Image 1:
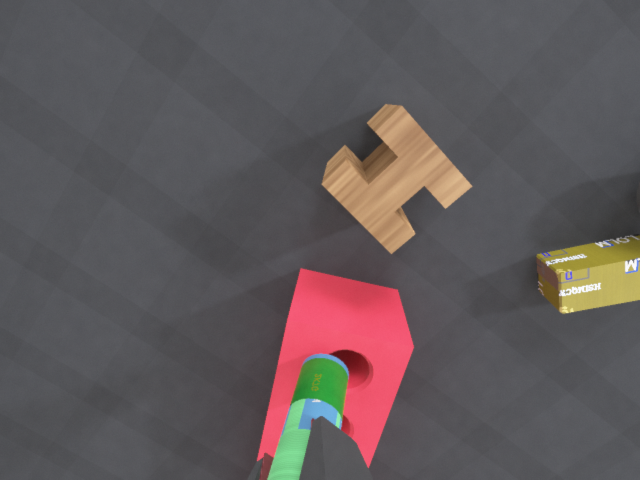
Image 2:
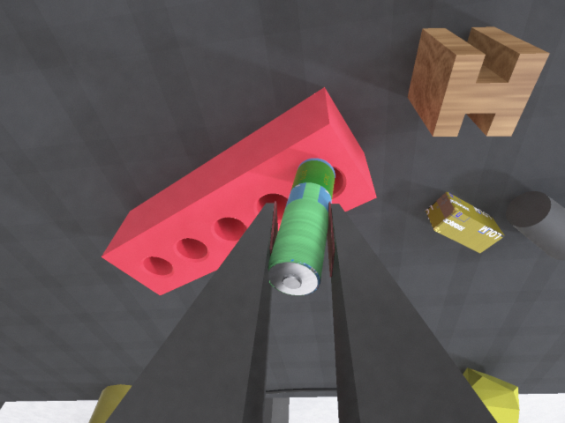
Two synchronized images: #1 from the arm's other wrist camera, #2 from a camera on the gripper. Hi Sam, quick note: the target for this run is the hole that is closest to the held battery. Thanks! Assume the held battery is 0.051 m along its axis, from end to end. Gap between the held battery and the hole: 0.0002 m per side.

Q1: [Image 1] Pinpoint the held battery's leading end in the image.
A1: [325, 371]
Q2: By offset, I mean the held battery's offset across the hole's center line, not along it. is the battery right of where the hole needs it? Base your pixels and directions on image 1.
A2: no
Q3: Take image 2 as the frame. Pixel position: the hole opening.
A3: [324, 183]
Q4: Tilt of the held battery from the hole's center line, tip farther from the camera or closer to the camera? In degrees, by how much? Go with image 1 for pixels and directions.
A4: 5.3° closer
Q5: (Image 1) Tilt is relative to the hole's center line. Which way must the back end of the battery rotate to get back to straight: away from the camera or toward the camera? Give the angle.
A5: Toward the camera, 5.3°
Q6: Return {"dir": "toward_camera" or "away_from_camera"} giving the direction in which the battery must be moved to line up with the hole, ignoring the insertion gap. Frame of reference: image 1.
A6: {"dir": "away_from_camera"}
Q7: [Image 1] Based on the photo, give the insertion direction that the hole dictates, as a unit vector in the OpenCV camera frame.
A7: [0.05, -0.35, 0.93]
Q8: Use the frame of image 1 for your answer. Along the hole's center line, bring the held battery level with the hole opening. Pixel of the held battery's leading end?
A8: [325, 368]
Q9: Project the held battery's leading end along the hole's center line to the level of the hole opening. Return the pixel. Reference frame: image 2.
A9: [315, 172]
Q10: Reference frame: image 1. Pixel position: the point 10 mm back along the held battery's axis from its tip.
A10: [319, 398]
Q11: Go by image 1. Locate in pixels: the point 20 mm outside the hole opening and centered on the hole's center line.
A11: [345, 427]
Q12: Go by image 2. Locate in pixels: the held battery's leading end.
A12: [315, 174]
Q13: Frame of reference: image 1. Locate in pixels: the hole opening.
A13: [345, 372]
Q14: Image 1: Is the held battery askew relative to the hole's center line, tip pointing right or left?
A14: right
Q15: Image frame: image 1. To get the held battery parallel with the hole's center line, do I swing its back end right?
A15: yes
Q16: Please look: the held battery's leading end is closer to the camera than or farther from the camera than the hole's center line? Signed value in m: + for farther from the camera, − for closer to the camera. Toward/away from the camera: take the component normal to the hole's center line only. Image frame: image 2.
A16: -0.005
